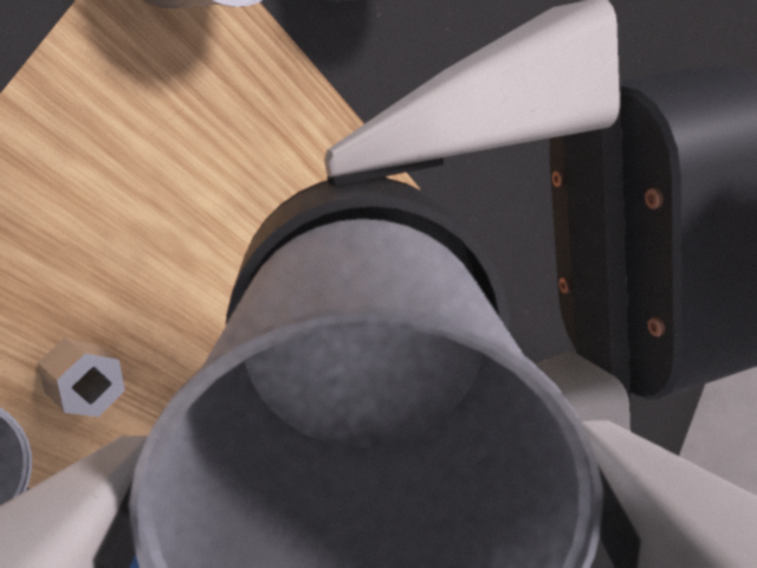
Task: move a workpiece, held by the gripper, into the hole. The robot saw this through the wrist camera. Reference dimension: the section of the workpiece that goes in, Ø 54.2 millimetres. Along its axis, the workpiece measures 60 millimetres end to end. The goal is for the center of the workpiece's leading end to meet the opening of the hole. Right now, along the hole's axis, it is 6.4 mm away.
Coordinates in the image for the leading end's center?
(363, 341)
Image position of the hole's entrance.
(369, 337)
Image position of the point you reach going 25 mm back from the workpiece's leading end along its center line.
(365, 399)
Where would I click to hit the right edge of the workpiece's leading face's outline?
(487, 318)
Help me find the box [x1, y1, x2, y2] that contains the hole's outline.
[235, 206, 499, 453]
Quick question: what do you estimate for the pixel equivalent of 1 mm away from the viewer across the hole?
4.1
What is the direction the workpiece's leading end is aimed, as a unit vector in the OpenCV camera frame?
[-0.03, -0.34, 0.94]
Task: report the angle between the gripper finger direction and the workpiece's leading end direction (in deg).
0.0
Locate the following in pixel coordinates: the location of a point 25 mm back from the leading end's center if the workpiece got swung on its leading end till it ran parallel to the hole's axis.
(373, 393)
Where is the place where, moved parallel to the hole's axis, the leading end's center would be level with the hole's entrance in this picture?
(361, 330)
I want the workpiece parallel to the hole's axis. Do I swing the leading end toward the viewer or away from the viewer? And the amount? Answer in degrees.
1.6 deg away
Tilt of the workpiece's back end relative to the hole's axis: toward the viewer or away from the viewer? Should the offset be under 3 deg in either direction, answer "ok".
ok
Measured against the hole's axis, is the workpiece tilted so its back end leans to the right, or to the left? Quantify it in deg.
4.0 deg left
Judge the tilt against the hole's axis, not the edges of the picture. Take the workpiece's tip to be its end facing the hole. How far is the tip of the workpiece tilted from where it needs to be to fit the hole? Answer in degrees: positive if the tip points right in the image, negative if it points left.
+4.0°
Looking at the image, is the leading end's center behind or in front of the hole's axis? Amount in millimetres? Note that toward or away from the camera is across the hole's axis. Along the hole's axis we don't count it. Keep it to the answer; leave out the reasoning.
2.0 mm in front
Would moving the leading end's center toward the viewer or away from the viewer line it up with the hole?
away
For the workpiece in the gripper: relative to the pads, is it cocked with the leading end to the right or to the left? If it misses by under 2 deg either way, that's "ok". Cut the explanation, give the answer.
ok
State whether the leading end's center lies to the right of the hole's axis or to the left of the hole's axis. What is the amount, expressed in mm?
1.5 mm left
